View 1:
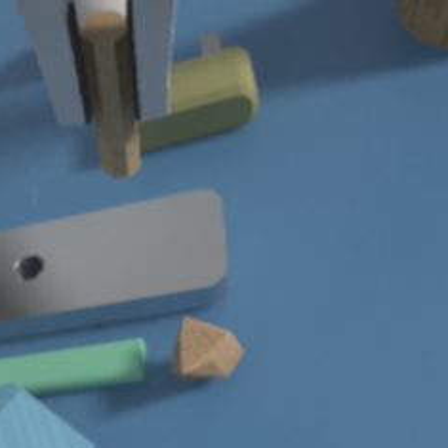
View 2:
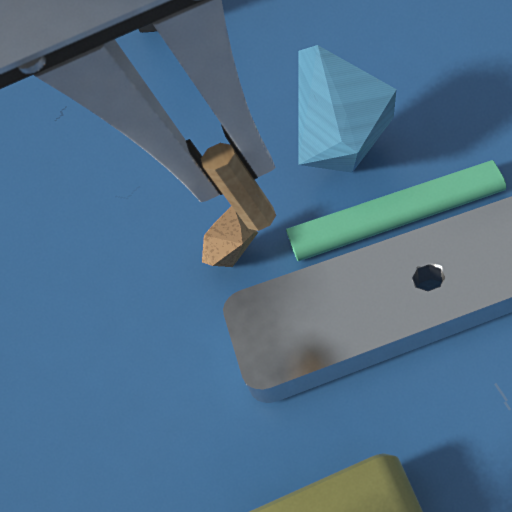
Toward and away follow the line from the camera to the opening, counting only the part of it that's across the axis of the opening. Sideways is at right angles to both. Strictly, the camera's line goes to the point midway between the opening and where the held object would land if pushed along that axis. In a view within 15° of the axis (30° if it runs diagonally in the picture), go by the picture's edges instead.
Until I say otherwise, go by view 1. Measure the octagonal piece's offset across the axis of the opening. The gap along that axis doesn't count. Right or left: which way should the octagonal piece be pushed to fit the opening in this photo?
It should be pushed to the left.
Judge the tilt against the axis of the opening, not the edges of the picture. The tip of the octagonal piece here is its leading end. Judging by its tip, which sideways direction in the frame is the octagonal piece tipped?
Left
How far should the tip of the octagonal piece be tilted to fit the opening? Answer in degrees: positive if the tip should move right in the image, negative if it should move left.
+8°
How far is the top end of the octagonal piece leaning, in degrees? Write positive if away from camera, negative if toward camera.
-5°
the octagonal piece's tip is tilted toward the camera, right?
no
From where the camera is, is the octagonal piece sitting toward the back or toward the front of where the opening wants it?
front
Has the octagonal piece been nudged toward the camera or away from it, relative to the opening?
Toward it
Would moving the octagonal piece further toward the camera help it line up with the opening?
No
